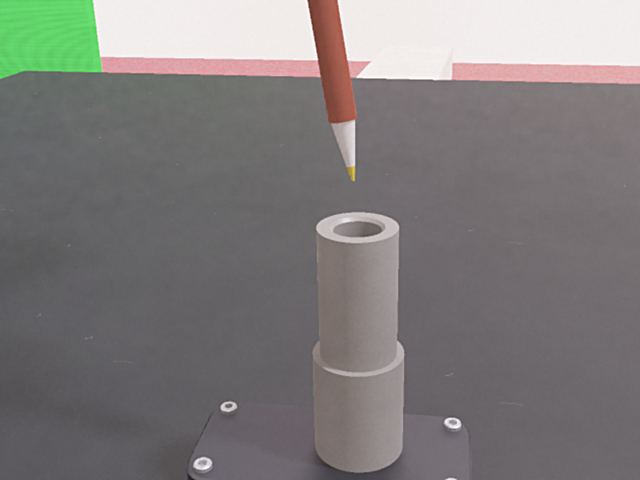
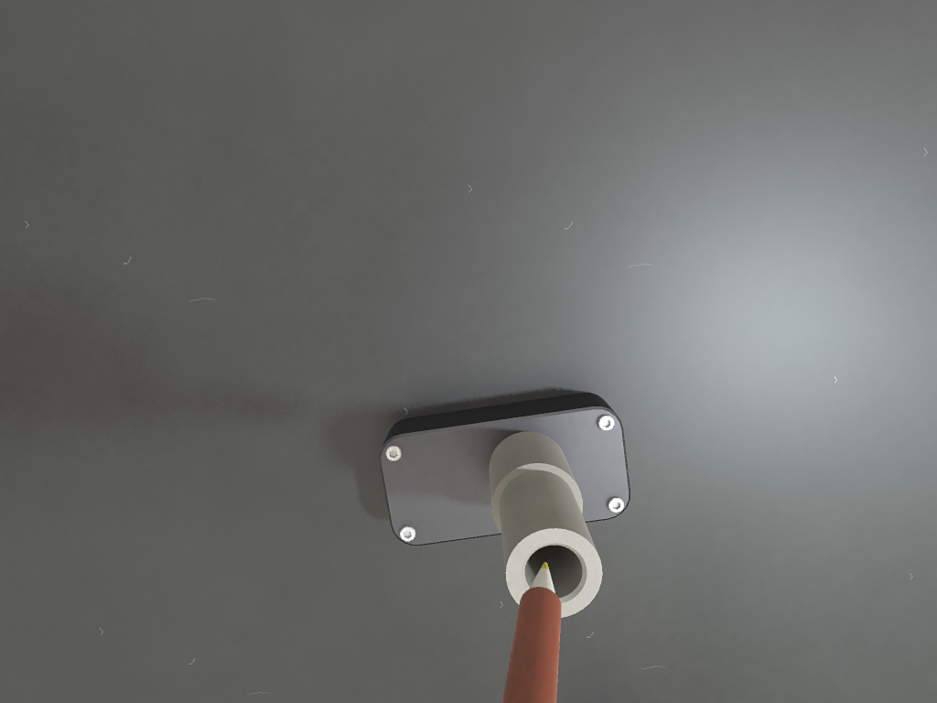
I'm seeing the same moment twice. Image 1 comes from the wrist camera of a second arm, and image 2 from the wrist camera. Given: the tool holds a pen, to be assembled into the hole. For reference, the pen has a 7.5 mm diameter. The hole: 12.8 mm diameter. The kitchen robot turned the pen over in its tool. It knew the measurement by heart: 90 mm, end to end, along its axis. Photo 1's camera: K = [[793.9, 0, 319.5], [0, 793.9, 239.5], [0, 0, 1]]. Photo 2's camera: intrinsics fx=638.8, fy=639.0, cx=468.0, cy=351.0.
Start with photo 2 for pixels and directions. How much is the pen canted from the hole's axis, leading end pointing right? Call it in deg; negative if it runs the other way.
9
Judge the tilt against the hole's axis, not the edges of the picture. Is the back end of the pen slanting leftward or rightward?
It slants leftward.
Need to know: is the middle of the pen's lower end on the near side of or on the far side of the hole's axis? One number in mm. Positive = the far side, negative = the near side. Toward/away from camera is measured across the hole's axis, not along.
-8
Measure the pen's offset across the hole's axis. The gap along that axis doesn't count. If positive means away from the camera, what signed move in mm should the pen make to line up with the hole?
+8 mm
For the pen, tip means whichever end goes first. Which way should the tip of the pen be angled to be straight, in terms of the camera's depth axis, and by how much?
Toward the camera, 3°
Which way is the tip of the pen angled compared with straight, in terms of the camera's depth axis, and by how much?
Away from the camera, 3°
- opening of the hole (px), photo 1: (357, 226)
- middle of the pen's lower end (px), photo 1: (353, 180)
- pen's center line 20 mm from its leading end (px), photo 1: (340, 105)
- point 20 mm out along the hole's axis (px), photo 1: (357, 152)
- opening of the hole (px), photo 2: (554, 573)
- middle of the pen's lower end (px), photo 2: (545, 563)
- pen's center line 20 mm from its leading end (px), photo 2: (539, 617)
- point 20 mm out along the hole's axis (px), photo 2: (567, 627)
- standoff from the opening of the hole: 10 mm
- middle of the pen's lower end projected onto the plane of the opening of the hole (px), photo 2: (540, 541)
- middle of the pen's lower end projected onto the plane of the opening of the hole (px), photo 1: (353, 215)
